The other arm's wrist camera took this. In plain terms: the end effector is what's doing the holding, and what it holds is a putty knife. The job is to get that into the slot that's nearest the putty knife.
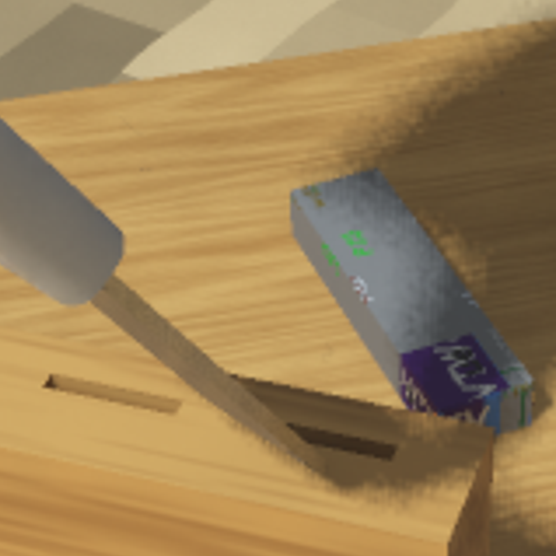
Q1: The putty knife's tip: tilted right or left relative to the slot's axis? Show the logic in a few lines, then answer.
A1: Tip at (293, 453)
50 mm back along its center line: (85, 276)
If it were straight, that would be at (274, 76)
The difference has a component of 192.2 px left
At about 10.53 px/mm, that's 192.2 / 10.53 = 18.3 mm
Its top leans asin(18.3 / 50) = 21° that way, so its tip points right
So: Right
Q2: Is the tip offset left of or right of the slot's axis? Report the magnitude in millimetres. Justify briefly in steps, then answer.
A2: Tip at (293, 453), slot at (325, 438)
Gap along the axis ≈ 1.6 mm
Pushed straight in, it lands at (294, 463)
Its miss has a component of 32.3 px left
Scale that way ≈ 8.59 px/mm
Offset = 32.3 / 8.59 = 3.8 mm
So: 3.8 mm left
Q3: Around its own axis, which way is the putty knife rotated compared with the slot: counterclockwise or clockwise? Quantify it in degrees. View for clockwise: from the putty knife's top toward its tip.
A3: 25 deg clockwise
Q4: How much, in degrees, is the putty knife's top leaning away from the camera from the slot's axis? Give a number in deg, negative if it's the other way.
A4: -25
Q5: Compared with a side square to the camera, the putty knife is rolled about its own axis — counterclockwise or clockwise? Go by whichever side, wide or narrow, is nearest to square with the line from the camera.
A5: Counterclockwise
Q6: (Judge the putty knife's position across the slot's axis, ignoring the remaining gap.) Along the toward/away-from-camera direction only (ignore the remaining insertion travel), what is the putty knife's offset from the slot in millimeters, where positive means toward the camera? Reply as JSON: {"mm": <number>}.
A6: {"mm": 3.9}
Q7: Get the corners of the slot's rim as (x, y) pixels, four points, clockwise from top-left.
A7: (260, 417), (398, 446), (391, 461), (252, 431)
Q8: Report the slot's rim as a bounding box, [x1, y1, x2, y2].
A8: [252, 417, 398, 461]
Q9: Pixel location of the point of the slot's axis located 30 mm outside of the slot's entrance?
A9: (318, 230)
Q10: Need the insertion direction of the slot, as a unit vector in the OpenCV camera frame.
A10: [0.01, 0.68, 0.74]
